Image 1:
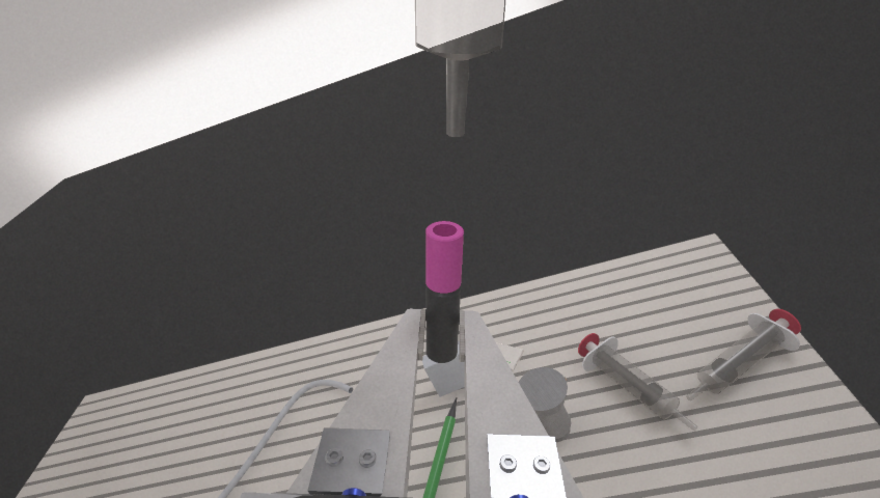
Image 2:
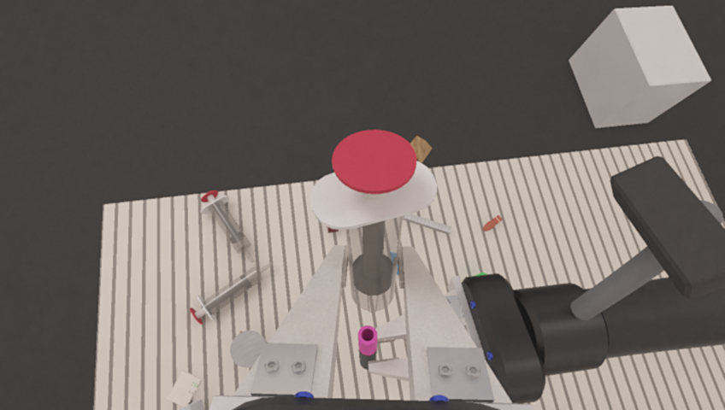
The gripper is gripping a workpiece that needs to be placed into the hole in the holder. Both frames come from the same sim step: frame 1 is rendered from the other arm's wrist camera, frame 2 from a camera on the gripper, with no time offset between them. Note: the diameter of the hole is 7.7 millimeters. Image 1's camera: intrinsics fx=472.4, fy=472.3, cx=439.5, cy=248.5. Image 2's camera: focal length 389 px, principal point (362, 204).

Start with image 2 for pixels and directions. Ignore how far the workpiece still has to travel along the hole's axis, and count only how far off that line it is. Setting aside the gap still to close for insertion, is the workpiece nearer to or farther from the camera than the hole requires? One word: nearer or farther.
farther
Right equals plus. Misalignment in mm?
3 mm
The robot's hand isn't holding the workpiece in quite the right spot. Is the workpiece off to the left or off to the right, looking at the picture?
It's off to the right.
